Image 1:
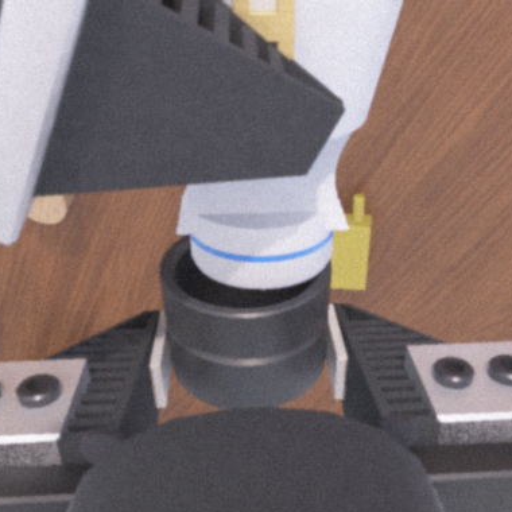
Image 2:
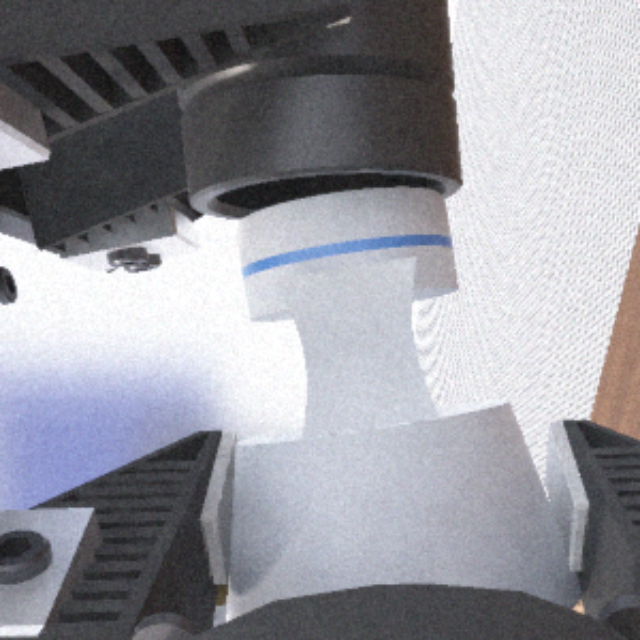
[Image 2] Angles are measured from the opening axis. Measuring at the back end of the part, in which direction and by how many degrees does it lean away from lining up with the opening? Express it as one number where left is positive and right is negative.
-3.9°
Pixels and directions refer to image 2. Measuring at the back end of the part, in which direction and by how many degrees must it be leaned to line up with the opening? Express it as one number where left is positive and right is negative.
+3.9°
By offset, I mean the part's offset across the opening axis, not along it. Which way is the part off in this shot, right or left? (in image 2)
It's off to the right.
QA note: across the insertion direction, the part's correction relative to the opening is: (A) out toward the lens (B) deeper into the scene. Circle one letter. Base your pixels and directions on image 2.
A
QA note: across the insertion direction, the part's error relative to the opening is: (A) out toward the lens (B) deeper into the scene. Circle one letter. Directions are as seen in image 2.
B
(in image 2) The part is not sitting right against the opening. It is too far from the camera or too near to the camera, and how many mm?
Too far from the camera, by 3.0 mm.
